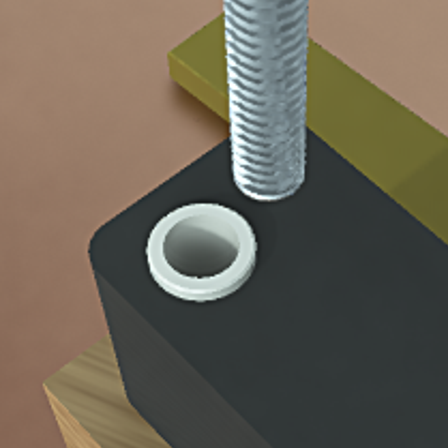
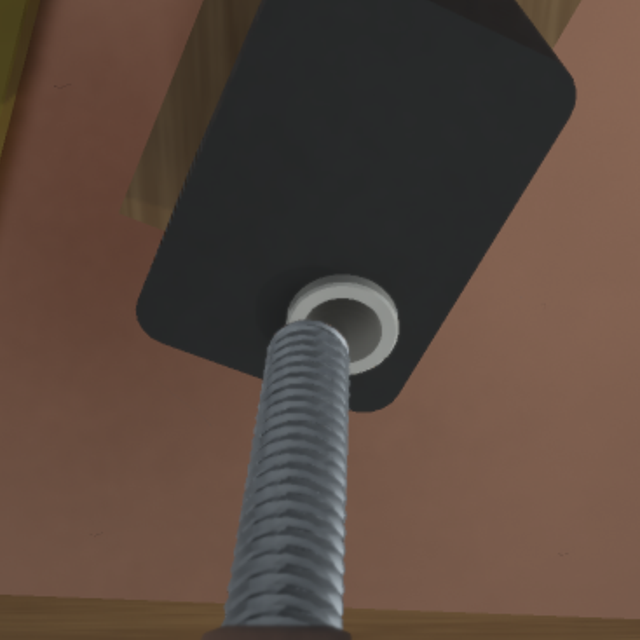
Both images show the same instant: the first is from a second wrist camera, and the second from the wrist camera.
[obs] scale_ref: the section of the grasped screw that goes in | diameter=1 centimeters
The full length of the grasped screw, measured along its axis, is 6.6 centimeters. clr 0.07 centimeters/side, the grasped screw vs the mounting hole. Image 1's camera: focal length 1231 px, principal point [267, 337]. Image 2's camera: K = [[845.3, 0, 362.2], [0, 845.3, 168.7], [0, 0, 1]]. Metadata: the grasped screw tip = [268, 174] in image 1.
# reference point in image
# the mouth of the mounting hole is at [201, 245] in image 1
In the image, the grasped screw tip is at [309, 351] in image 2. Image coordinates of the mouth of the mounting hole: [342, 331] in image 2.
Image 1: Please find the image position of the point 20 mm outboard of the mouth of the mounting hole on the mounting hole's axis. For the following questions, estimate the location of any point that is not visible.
[190, 161]
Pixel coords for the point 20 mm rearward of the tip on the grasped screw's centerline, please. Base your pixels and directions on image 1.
[267, 71]
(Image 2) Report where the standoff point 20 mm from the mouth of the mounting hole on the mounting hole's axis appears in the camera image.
[341, 429]
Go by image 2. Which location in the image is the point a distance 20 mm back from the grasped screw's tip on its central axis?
[297, 474]
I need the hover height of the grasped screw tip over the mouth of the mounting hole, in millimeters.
17.3 mm
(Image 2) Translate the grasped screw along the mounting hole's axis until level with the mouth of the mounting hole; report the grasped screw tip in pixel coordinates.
[314, 274]
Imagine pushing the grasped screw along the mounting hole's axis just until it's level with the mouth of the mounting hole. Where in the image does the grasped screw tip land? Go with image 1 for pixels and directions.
[271, 246]
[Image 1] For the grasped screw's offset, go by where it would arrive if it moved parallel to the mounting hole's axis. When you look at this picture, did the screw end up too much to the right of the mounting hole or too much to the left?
right
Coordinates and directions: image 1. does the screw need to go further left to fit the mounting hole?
yes
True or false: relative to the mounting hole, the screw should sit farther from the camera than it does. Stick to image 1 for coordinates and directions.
True
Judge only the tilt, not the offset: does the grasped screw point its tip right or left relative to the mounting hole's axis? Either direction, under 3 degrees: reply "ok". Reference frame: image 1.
ok
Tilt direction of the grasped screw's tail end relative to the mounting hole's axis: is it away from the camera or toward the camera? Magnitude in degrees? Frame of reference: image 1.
away, 1 degree
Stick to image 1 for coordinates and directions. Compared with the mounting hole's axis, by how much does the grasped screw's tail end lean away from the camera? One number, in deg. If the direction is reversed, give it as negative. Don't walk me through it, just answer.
1
